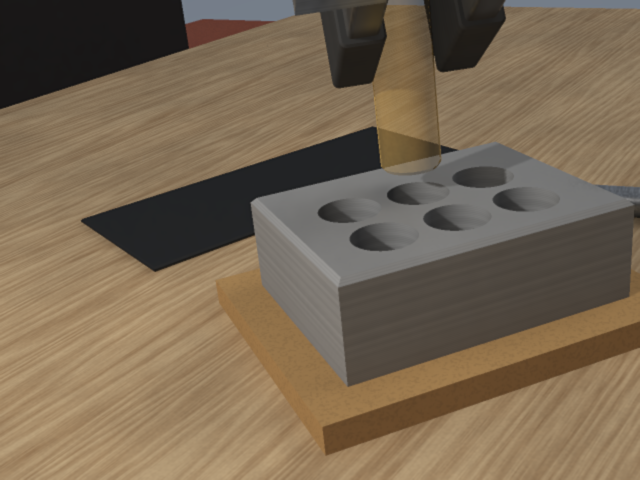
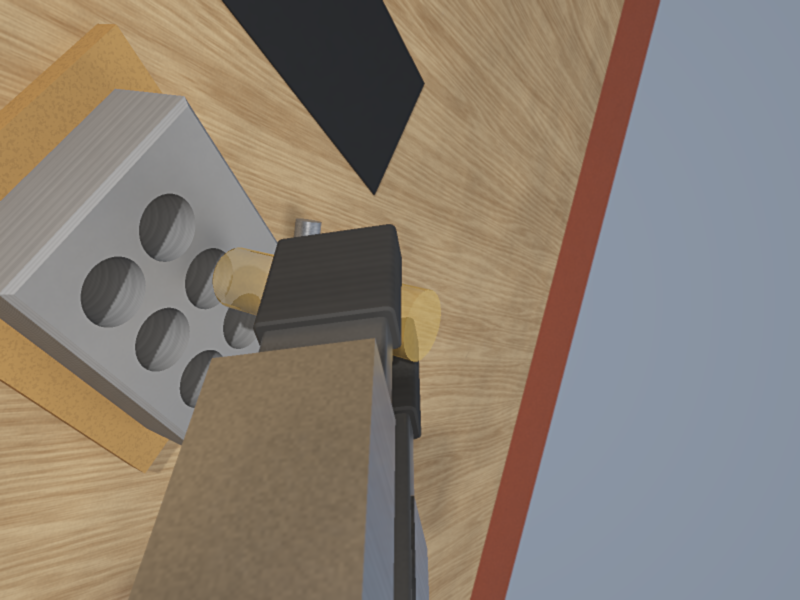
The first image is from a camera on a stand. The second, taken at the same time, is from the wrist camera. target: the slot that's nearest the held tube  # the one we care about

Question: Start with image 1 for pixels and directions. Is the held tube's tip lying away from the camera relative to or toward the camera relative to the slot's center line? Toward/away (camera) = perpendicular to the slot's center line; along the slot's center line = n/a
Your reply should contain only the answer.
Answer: away
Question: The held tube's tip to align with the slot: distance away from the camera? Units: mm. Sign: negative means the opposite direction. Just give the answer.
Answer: -1.8
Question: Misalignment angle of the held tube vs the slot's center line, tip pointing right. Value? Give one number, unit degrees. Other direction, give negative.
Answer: +2
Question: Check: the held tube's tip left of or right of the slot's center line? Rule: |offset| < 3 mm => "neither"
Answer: neither
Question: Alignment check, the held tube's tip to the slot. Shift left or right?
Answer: right
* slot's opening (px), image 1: [418, 193]
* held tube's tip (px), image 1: [411, 165]
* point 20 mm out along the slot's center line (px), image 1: [413, 115]
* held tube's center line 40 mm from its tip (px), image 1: [397, 3]
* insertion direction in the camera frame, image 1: [0.10, 0.91, 0.41]
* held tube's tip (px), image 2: [233, 276]
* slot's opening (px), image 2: [209, 278]
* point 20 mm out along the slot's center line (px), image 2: [270, 296]
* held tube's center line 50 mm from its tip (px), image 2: [406, 321]
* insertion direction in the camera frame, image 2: [-0.85, -0.23, 0.48]
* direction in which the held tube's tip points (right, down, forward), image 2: [-0.85, -0.20, 0.49]
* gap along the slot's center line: 6.7 mm
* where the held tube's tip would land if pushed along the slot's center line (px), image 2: [214, 271]
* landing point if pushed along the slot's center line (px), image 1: [412, 190]
